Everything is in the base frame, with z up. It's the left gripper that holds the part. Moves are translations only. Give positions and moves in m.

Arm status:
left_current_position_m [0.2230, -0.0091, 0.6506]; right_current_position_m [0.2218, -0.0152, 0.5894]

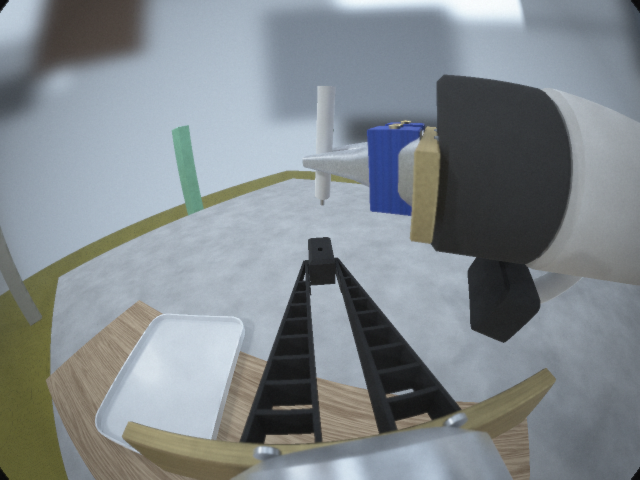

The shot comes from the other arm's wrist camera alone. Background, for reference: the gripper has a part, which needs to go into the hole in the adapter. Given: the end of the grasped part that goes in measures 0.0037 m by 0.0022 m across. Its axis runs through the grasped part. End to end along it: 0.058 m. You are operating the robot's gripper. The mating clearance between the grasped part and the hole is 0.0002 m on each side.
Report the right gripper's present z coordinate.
0.5894 m
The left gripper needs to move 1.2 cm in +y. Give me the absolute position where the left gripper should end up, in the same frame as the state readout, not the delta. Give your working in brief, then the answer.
Now at [0.2230, -0.0091, 0.6506]
Move by [0.0000, 0.0120, 0.0000]
x: 0.2230 + 0.0000 = 0.2230
y: -0.0091 + 0.0120 = 0.0029
z: 0.6506 + 0.0000 = 0.6506
Answer: [0.2230, 0.0029, 0.6506]
